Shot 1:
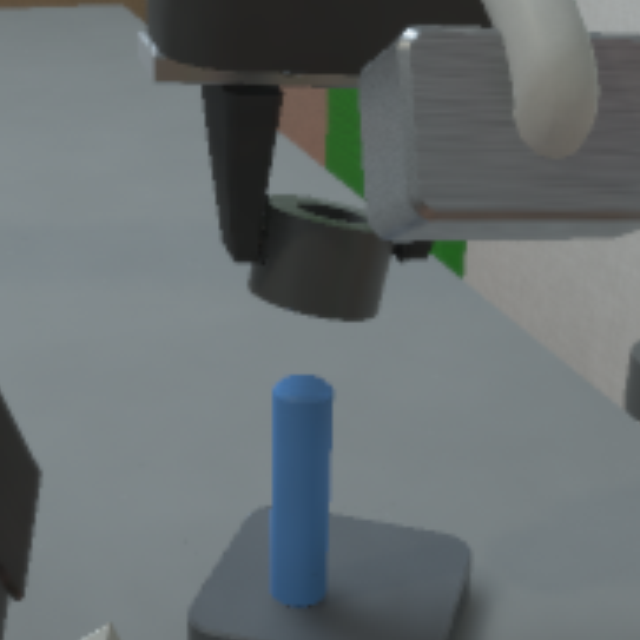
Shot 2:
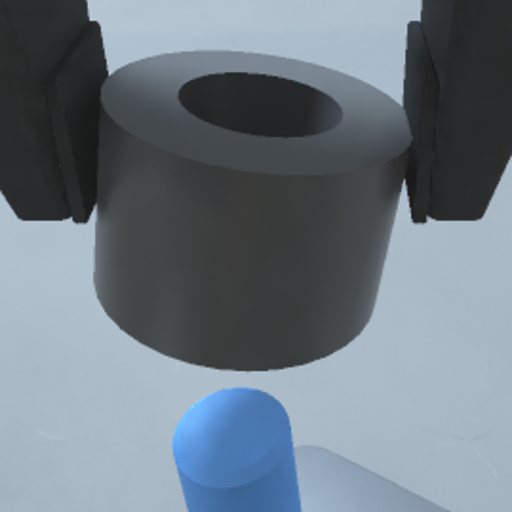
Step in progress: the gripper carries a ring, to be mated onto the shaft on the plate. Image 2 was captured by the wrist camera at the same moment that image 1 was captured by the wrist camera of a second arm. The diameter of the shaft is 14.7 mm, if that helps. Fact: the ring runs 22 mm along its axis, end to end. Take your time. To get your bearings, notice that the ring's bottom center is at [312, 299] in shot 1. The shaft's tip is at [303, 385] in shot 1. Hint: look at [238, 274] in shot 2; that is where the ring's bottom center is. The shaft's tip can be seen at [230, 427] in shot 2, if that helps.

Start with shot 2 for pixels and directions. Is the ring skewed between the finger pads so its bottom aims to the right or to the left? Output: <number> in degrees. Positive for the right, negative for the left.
-9
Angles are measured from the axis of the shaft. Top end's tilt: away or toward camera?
away
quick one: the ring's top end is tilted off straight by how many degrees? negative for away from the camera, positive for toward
-2°
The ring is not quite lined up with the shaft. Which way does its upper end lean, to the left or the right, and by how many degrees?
To the right, 14°
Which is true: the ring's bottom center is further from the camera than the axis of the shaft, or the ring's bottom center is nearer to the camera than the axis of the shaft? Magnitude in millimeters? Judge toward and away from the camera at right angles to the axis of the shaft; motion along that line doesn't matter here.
Further, 4 mm
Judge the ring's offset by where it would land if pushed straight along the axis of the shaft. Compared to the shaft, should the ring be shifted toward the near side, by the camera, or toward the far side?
Toward the near side, 4 mm.
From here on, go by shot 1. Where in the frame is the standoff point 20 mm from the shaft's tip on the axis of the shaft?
[305, 309]
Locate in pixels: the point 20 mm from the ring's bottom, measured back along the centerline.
[330, 219]
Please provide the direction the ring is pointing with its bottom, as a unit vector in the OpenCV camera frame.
[-0.22, 0.94, 0.26]
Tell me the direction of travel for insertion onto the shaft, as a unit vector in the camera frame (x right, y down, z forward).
[-0.04, 0.91, 0.42]
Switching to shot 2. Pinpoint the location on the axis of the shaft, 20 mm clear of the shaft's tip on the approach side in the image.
[207, 305]
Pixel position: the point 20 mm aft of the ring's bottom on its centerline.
[259, 116]
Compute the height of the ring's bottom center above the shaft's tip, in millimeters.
20 mm
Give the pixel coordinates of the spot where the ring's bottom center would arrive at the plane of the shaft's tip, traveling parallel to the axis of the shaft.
[258, 396]
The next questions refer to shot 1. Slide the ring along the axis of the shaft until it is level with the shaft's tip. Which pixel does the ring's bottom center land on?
[310, 375]
